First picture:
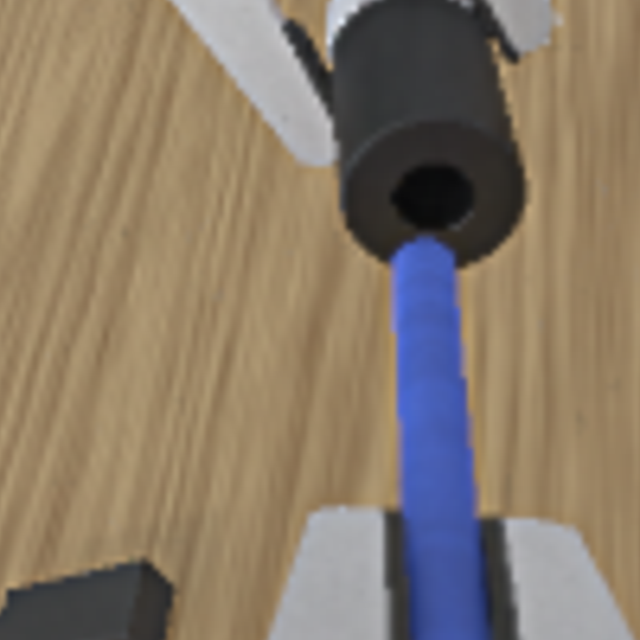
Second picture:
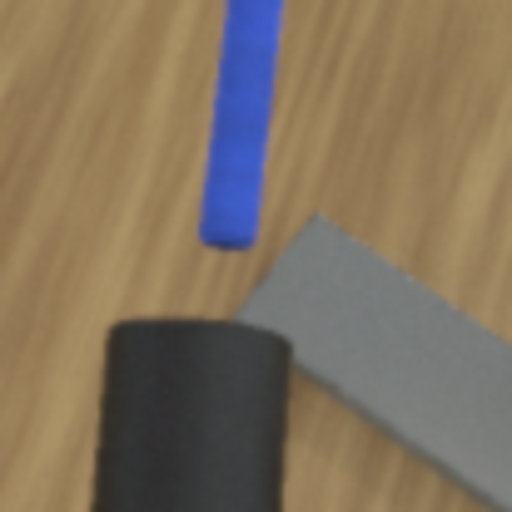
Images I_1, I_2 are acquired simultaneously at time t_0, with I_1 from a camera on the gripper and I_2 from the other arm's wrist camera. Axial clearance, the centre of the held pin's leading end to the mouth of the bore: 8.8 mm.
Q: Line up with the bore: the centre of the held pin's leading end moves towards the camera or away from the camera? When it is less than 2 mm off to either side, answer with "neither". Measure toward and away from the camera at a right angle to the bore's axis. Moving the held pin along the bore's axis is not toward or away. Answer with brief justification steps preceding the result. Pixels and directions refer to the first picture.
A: The first picture: leading end at (423, 261), bore at (433, 198)
The second picture: leading end at (226, 246), bore at (199, 335)
Let g be the gap along the axis, d the offset away from the first picture's camera, and s the offset to the right in the first picture
s ≈ -1.8 mm
In the first picture it looks 5.3 mm out along the axis: 0.55 g + 0.84 d + 0.01 s = 5.3
In the second picture it looks 8.6 mm out along the axis: 0.98 g - 0.17 d - 0.05 s = 8.6
Solving: g = 8.8 mm, d = 0.6 mm
Answer: neither

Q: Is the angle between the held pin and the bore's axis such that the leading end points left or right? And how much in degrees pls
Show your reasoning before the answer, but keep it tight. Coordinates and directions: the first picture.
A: Leading end at (423, 261)
30 mm back along its center line: (438, 497)
If it were straight, that would be at (459, 498)
The difference has a component of 20.2 px left
At about 13.8 px/mm, that's 20.2 / 13.8 = 1.5 mm
Its back end leans asin(1.5 / 30) = 3° that way, so its leading end points right
Answer: 3° right

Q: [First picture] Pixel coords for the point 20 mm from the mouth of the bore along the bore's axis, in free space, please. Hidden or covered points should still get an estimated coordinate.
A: (456, 331)

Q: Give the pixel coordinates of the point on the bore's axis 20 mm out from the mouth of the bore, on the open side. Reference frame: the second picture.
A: (214, 133)

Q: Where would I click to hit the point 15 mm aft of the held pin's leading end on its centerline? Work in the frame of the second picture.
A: (243, 98)

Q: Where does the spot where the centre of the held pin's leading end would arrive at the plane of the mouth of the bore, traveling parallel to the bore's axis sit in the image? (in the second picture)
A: (219, 336)

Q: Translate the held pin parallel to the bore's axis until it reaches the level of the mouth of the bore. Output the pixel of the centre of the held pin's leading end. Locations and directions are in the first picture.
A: (415, 206)
